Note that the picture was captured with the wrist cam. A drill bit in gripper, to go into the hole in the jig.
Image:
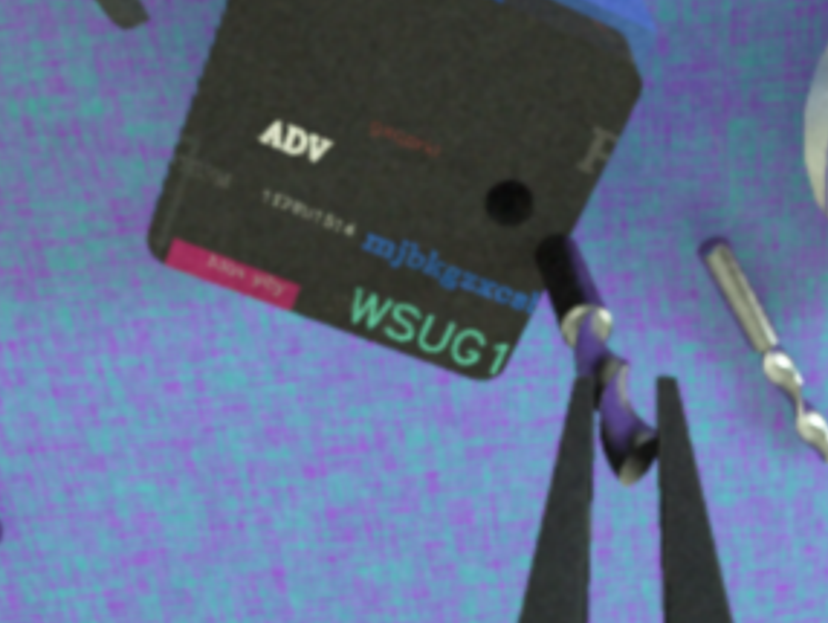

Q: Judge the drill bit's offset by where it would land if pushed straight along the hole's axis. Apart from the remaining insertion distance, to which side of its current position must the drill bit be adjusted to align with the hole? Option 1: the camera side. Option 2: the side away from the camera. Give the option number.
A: 1
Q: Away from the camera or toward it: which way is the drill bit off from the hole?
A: away
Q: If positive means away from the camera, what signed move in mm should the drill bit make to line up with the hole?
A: -9.6 mm
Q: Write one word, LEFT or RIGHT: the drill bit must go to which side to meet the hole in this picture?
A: LEFT
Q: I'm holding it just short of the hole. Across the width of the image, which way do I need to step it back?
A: To the left.
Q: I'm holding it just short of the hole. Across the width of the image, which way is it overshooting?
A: To the right.
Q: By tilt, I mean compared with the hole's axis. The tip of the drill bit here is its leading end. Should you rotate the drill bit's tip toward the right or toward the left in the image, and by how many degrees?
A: Toward the right, 6°
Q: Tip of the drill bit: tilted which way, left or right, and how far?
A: 6° to the left
